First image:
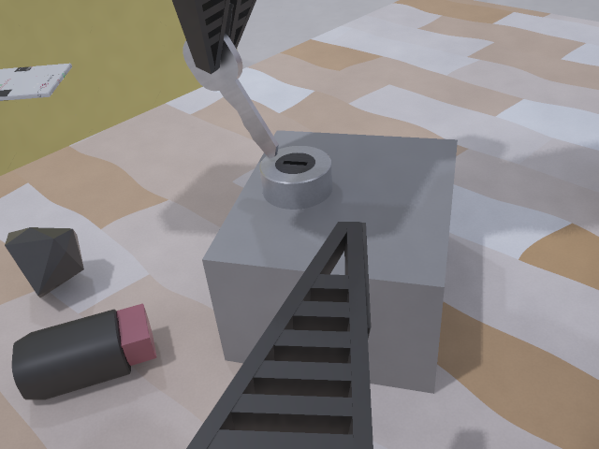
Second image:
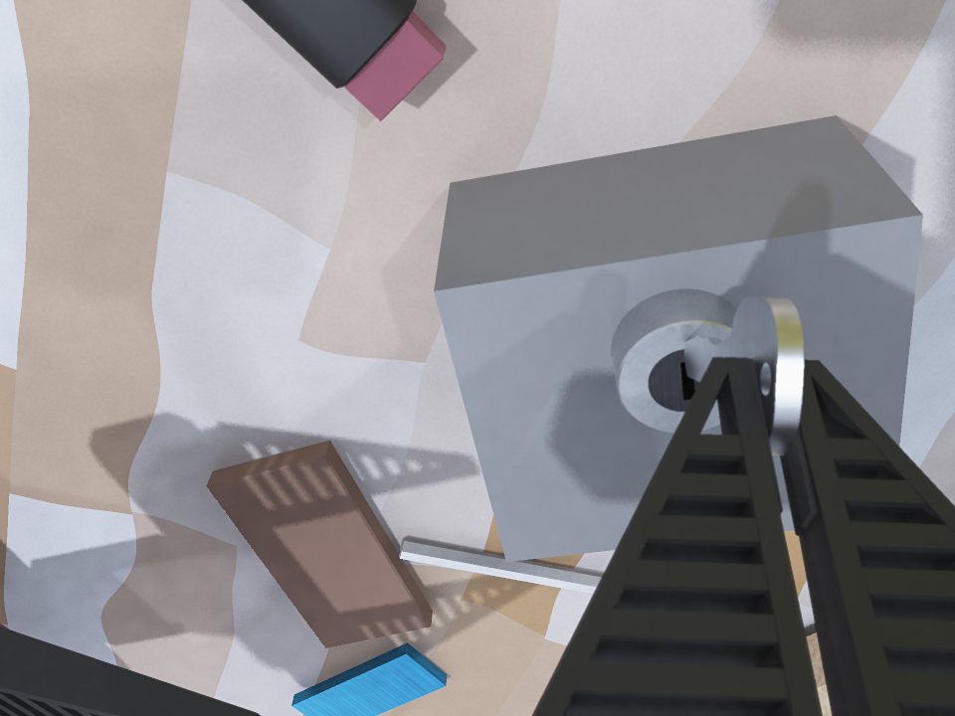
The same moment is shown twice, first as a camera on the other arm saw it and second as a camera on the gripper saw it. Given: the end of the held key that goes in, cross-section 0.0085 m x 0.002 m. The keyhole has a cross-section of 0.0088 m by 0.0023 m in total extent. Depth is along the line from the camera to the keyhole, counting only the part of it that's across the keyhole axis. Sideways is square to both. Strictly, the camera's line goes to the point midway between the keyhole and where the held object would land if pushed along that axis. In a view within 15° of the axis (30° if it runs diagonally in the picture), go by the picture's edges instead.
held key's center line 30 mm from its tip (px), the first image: x=227, y=83
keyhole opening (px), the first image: x=295, y=163
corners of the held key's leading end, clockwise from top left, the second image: x=684, y=342, x=696, y=343, x=695, y=357, x=684, y=357
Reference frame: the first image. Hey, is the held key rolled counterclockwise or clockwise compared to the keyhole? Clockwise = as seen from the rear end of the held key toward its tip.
clockwise
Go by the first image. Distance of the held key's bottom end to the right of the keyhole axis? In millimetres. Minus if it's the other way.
-7
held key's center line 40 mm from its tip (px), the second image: x=763, y=374
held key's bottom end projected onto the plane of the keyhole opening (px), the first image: x=274, y=160
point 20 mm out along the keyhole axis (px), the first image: x=290, y=112
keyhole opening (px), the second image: x=688, y=380
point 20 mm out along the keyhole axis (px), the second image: x=708, y=454
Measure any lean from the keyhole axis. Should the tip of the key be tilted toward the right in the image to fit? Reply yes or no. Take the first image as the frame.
no
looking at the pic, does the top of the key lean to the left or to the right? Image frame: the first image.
left
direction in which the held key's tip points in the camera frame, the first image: [0.52, 0.80, 0.30]
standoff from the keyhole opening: 2 mm
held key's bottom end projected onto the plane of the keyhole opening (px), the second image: x=688, y=344
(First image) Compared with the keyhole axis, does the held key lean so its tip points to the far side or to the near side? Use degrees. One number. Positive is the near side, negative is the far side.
18
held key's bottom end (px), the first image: x=273, y=156
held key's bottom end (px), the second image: x=690, y=350
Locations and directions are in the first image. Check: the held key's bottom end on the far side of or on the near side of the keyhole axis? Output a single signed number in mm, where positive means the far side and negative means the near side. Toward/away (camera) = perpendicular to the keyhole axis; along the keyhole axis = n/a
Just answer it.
3
